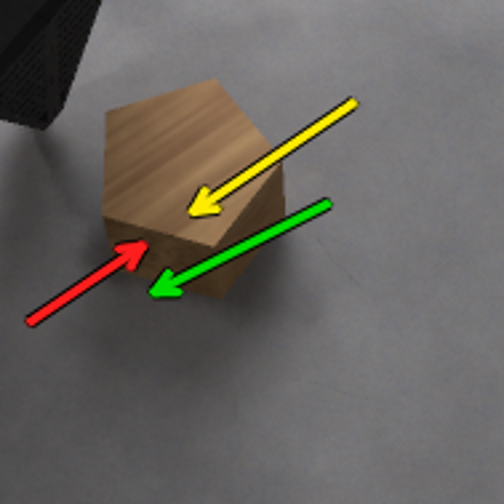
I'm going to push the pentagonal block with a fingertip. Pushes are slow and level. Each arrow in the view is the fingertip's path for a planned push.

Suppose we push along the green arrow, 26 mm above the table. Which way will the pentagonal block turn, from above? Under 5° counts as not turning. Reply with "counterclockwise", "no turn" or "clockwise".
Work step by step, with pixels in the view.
The push goes from (327, 203) to (154, 292).
In the view, it goes mostly left.
The center of mass is at (188, 190). Projected to the push's height, it's at (187, 183).
The push's line passes below the center of mass.
Pushing left, below the center of mass, turns it clockwise.
Answer: clockwise
